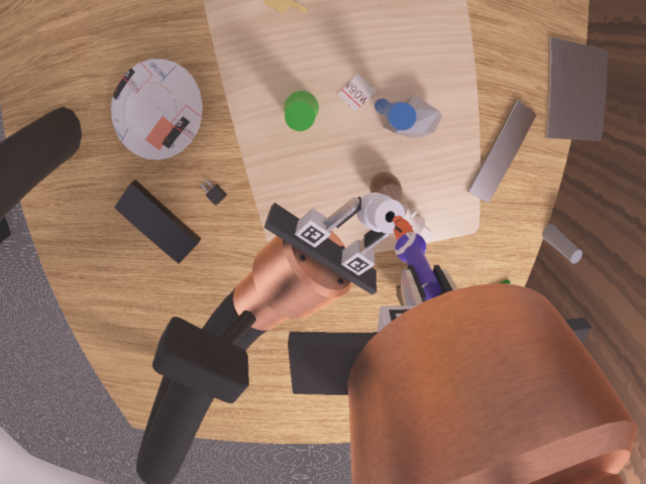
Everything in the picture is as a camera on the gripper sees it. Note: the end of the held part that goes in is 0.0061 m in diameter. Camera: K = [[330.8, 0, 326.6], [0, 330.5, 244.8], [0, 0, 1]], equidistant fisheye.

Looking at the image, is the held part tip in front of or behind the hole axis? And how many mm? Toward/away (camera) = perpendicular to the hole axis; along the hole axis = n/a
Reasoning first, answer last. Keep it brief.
Tip at [398, 220], hole at [390, 216]
Gap along the axis ≈ 9.4 mm
Pushed straight in, it lands at [390, 217]
Its miss has a component of 0.1 px away from the viewer
Scale that way ≈ 1.44 px/mm
Offset = 0.1 / 1.44 = 0.1 mm
Answer: 0.1 mm behind
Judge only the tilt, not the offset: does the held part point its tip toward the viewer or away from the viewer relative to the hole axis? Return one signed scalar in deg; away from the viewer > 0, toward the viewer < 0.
+14
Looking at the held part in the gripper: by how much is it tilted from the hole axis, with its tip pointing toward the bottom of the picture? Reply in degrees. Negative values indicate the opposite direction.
-17
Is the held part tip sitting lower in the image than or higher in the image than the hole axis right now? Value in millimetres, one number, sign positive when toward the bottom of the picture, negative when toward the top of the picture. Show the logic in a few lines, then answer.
Tip at [398, 220], hole at [390, 216]
Gap along the axis ≈ 9.4 mm
Pushed straight in, it lands at [390, 217]
Its miss has a component of 0.2 px toward the bottom of the picture
Scale that way ≈ 1.69 px/mm
Offset = 0.2 / 1.69 = 0.1 mm
Answer: +0.1
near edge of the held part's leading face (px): [393, 217]
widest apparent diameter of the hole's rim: 11 px
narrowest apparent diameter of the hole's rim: 9 px
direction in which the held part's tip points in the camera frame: [0.01, -0.46, 0.89]
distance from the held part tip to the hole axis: 0.1 mm
